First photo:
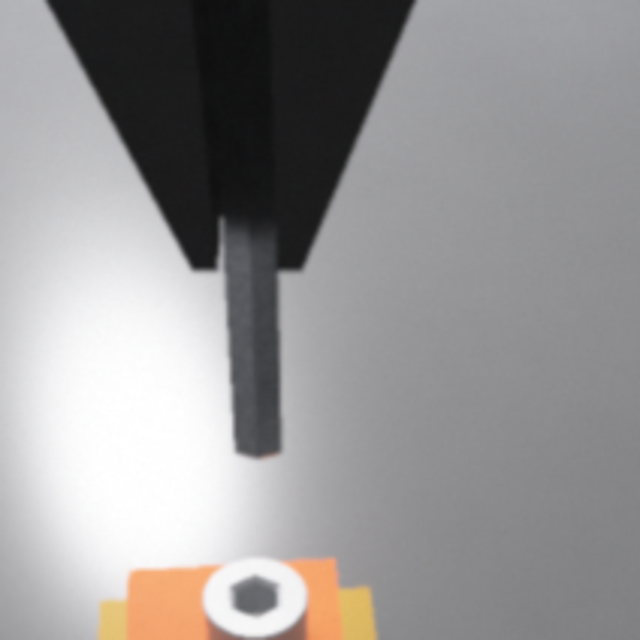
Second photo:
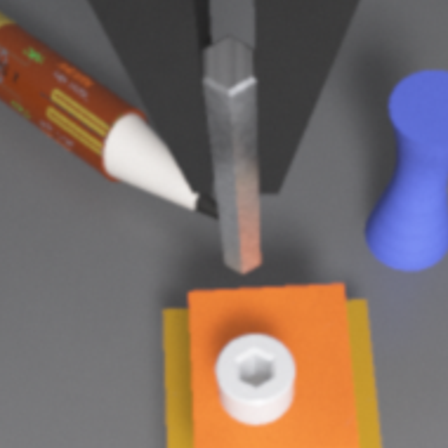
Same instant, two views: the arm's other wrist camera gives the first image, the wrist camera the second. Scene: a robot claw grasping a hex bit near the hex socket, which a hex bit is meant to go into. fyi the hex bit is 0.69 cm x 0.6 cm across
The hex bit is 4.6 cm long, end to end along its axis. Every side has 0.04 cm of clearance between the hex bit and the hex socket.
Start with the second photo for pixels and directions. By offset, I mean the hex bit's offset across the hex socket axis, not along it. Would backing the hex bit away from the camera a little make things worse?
Yes
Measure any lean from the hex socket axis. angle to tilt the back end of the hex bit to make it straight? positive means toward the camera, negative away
-15°
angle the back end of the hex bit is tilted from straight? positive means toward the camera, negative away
+15°
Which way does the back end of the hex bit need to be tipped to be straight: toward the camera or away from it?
The back end needs to be tipped away from the camera.
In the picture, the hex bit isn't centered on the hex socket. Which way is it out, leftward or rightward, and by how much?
Leftward, 1 mm
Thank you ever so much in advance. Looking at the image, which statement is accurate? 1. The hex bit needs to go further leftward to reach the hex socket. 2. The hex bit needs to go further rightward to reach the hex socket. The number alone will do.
2
